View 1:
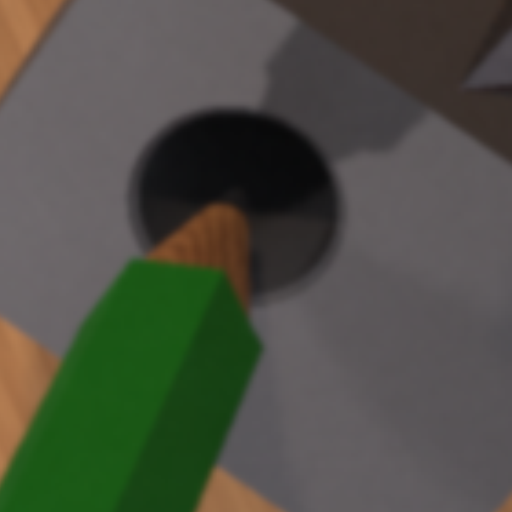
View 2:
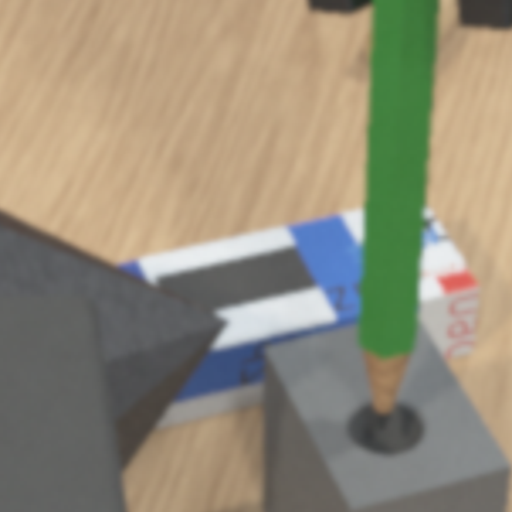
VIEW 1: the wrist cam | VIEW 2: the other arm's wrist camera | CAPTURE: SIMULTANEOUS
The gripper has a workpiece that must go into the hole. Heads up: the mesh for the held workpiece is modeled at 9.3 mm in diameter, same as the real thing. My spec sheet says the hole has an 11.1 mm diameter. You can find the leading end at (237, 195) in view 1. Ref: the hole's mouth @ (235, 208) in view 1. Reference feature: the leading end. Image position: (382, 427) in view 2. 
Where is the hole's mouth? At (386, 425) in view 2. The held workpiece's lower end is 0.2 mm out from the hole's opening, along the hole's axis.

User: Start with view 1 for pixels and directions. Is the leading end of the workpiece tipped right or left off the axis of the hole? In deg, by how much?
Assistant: 0°
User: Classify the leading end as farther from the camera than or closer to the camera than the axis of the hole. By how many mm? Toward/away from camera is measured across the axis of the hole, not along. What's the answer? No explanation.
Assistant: closer, 0.8 mm
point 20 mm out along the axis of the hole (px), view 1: (161, 365)
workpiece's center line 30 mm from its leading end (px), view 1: (122, 442)
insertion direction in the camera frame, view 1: [0.33, -0.46, 0.83]
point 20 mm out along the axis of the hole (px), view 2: (392, 324)
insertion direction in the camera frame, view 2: [0.02, 0.74, 0.67]
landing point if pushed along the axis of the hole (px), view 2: (382, 428)
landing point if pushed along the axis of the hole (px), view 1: (238, 194)
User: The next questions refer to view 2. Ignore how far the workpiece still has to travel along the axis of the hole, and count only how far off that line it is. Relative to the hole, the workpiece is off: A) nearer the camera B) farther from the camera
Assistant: A
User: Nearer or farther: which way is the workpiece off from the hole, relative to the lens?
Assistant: Nearer
